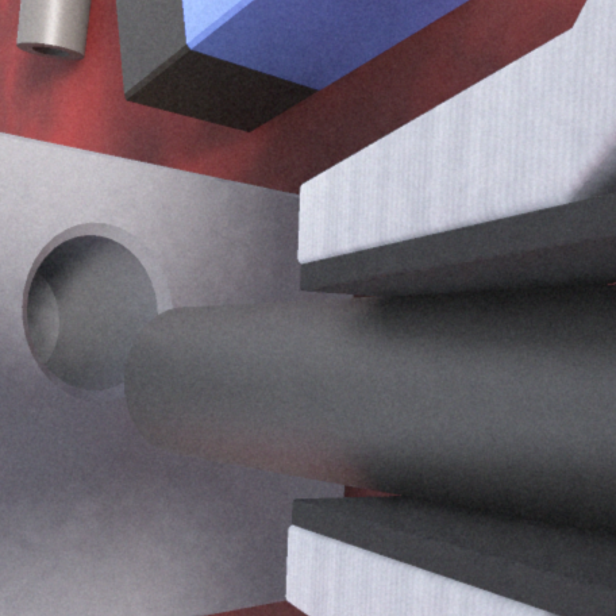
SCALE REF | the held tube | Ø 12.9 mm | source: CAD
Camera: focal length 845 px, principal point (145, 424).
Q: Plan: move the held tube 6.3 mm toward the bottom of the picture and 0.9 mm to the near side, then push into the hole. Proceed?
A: No. That move goes the wrong way. Move the held tube 6.3 mm toward the top of the picture and 0.9 mm to the near side. Then slide it straight in.
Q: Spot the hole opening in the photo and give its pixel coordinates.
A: (101, 313)
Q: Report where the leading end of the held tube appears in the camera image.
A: (185, 381)
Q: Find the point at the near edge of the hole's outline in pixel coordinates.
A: (32, 312)
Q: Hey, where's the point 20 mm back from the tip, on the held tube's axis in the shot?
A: (366, 392)
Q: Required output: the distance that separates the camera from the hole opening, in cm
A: 8.3 cm
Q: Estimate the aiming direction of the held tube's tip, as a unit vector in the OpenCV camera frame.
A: [-0.58, -0.08, 0.81]
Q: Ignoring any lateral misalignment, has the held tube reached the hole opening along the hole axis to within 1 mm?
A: No
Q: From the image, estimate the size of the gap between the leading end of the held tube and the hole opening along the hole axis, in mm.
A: 11.9
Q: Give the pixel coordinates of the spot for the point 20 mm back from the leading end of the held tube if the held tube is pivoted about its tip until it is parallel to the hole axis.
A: (368, 389)
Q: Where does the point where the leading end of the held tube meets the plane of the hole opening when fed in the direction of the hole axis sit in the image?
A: (110, 378)
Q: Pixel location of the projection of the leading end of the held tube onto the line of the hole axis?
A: (176, 307)
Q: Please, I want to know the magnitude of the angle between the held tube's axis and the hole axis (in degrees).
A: 1
